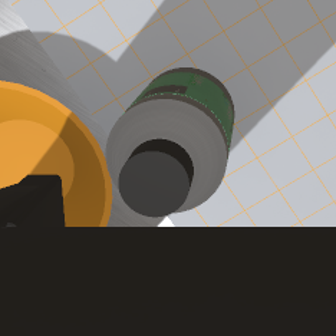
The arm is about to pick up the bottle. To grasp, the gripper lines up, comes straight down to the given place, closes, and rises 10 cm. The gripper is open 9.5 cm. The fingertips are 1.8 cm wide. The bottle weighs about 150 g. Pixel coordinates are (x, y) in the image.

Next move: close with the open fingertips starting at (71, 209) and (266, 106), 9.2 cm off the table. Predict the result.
It's held firmly, and lifts cleanly.
